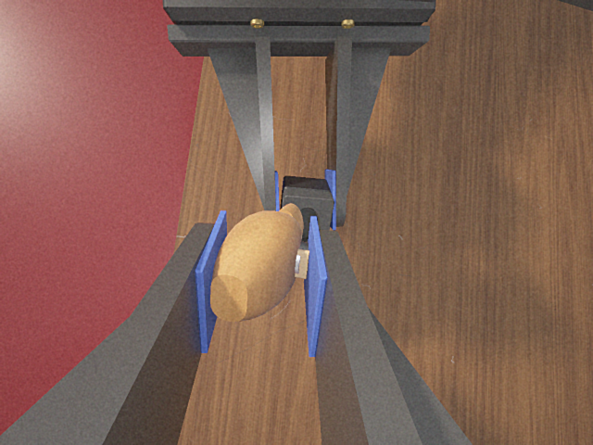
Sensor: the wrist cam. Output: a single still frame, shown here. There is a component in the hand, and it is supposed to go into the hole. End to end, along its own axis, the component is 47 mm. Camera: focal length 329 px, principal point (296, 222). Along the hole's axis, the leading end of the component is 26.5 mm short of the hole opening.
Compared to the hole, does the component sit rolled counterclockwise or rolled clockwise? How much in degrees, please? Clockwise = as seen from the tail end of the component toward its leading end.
Counterclockwise, 2°
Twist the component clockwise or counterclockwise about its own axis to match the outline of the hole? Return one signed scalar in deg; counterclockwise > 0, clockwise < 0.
-2
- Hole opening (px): (305, 228)
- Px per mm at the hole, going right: 2.4
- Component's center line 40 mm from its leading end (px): (242, 282)
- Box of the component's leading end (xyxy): [277, 204, 303, 249]
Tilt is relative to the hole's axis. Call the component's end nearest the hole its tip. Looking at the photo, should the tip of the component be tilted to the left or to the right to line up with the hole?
To the left.
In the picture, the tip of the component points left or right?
right
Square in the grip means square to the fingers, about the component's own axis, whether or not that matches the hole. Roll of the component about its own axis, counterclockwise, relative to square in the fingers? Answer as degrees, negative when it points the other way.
-1
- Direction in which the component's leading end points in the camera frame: [0.23, -0.27, 0.94]
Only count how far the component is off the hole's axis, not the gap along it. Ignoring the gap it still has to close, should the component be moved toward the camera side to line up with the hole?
No
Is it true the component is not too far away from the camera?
Yes
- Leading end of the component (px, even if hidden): (290, 227)
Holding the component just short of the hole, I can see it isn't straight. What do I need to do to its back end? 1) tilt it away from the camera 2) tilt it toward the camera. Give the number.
1
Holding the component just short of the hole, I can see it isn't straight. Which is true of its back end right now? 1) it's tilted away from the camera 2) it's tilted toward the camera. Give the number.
2
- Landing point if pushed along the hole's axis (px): (288, 193)
